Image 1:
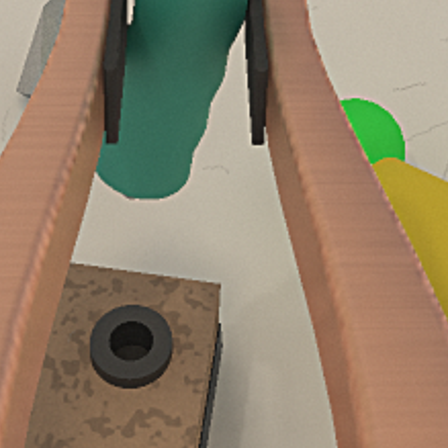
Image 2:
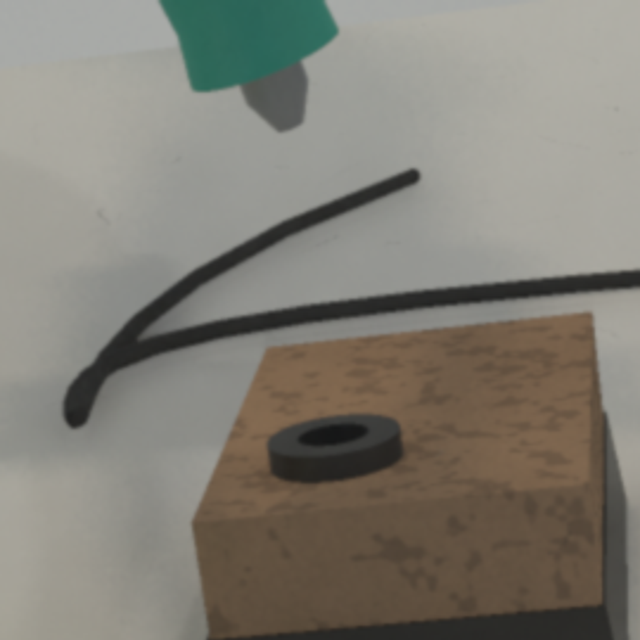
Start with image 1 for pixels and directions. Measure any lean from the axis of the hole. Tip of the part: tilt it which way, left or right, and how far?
13° to the right
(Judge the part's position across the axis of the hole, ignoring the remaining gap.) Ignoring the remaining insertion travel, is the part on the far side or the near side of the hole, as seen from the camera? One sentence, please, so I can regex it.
It is on the far side.
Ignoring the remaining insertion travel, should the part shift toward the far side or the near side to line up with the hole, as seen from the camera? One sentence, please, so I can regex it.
It should shift toward the near side.
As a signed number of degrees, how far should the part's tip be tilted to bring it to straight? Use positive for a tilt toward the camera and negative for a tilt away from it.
-2°
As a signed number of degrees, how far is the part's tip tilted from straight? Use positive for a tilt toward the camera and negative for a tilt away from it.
+2°
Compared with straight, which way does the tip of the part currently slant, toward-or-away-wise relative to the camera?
Toward the camera
